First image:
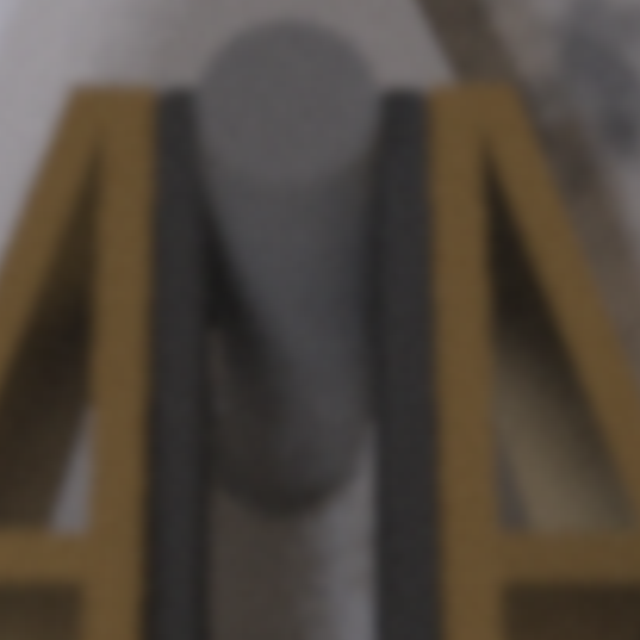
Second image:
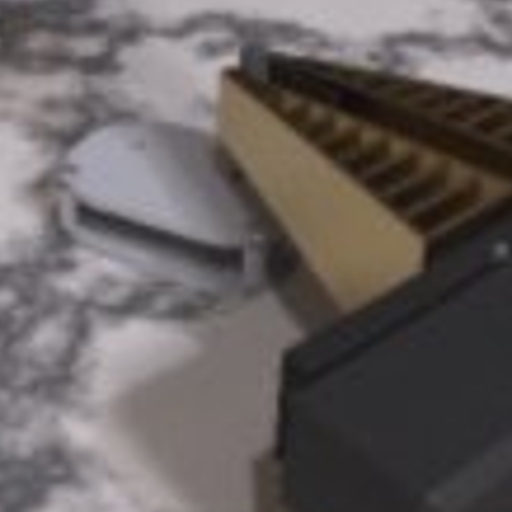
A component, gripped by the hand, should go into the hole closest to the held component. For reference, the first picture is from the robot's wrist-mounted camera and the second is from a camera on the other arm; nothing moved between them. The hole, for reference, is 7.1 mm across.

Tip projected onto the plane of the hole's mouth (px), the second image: (247, 176)
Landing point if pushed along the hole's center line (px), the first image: (296, 435)
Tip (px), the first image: (296, 422)
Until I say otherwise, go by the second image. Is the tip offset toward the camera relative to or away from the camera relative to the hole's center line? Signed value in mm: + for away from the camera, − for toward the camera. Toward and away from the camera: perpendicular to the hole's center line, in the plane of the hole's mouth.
+0.6
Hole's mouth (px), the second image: (244, 177)
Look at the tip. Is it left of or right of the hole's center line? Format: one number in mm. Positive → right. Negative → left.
+0.6
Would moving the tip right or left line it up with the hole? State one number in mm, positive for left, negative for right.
+0.6
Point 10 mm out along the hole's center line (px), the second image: (245, 141)
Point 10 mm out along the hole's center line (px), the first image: (278, 348)
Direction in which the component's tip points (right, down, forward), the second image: [0.01, 0.81, 0.59]
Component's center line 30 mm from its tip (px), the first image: (289, 140)
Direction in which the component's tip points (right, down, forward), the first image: [0.01, 0.46, 0.89]
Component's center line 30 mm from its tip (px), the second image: (253, 61)
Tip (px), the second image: (247, 170)
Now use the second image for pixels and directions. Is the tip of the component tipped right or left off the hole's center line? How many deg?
Left, 1 deg
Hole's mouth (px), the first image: (278, 435)
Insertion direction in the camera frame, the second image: [0.02, 0.83, 0.56]
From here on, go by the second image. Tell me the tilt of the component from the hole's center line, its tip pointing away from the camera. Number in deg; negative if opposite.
+2
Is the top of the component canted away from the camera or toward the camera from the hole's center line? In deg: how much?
Toward, 2 deg
